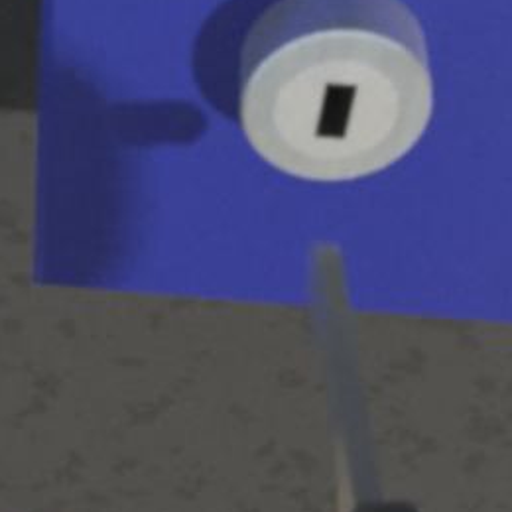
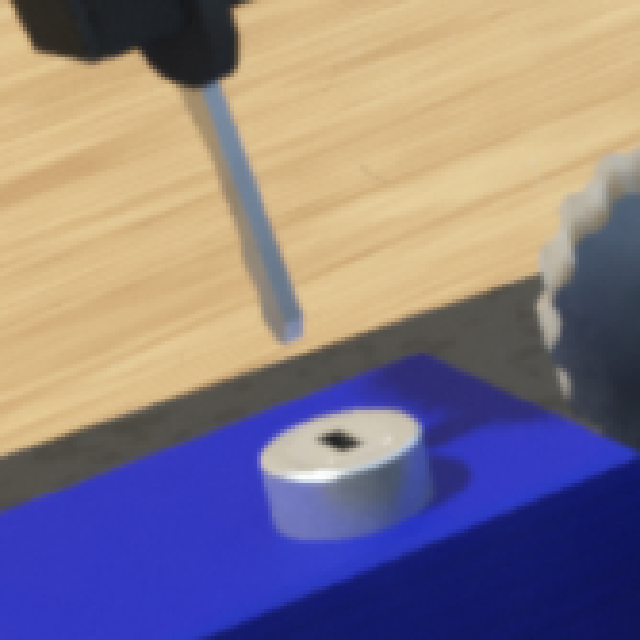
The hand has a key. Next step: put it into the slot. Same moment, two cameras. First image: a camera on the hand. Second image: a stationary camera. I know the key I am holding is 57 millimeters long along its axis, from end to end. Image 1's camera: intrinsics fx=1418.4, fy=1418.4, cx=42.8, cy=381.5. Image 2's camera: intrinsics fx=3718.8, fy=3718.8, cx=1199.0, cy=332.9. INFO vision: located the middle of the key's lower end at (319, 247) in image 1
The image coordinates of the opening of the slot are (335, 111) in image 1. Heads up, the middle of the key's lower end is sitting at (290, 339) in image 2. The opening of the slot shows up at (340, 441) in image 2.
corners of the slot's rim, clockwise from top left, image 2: (314, 439), (338, 429), (365, 443), (342, 453)
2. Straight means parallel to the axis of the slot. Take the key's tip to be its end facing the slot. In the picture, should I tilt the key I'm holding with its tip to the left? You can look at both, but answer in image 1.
No
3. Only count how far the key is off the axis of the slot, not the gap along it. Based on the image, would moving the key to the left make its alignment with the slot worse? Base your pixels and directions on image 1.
Yes
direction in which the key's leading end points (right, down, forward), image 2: [0.23, 0.90, 0.38]
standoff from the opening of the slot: 0.011 m
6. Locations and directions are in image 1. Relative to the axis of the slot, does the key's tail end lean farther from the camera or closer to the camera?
farther
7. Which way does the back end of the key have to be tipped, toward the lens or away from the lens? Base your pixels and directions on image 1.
Toward the lens
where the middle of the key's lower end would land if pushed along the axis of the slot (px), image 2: (309, 421)
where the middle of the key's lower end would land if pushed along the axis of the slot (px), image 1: (315, 176)
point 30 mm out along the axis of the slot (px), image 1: (352, 331)
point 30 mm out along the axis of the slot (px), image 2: (285, 201)
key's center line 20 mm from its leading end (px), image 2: (234, 183)
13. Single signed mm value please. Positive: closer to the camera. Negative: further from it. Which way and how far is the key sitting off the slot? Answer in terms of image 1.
-8
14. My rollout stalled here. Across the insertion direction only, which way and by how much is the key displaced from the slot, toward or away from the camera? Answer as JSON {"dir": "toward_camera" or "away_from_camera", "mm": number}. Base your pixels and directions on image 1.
{"dir": "away_from_camera", "mm": 8}
